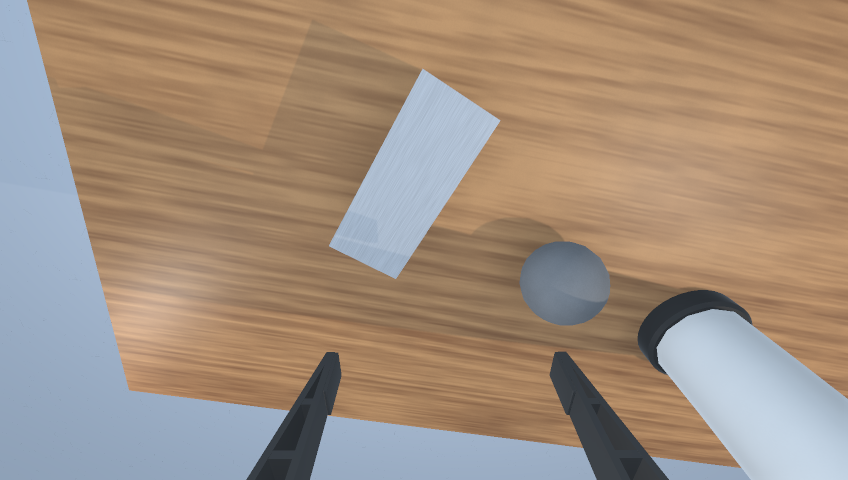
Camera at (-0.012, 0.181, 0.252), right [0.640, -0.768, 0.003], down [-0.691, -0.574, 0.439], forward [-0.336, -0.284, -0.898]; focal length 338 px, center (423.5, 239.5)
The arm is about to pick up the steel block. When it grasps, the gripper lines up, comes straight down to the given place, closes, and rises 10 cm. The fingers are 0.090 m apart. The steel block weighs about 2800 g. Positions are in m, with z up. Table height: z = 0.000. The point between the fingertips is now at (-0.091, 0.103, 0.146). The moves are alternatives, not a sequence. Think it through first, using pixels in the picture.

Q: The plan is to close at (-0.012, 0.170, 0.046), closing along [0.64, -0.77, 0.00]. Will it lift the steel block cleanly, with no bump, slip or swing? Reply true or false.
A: Open fingertips: (358, 87) and (519, 88)
Their height above the table: 0.046 m
Way in: clear.
The fingers overlap it by 0.020 m from their tips.
They meet a corner or a slope.
That's too steep for friction to hold.
Answer: false

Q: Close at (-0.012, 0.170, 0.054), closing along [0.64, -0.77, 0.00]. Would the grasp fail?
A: Open fingertips: (356, 89) and (524, 89)
Their height above the table: 0.054 m
Way in: clear.
The fingers overlap it by 0.012 m from their tips.
They meet a corner or a slope.
That's too steep for friction to hold.
Answer: Yes.

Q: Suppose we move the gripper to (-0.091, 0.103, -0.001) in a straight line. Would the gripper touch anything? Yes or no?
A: Path of the gripper's tip: (446, 363) to (434, 225)
Height above the table: 0.146 m to -0.001 m
After 0.081 m, a finger hits the steel block at (366, 258).
Answer: Yes
